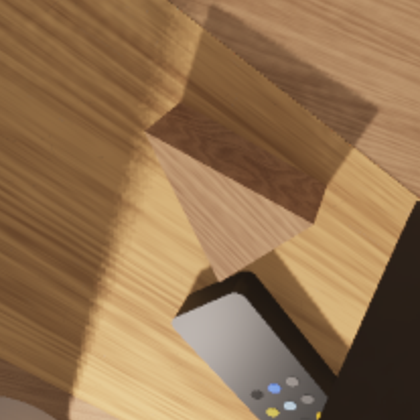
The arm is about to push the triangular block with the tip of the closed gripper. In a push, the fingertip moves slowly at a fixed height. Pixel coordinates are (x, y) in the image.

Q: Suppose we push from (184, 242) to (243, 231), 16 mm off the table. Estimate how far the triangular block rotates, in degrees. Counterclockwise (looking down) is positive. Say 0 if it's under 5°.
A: 31
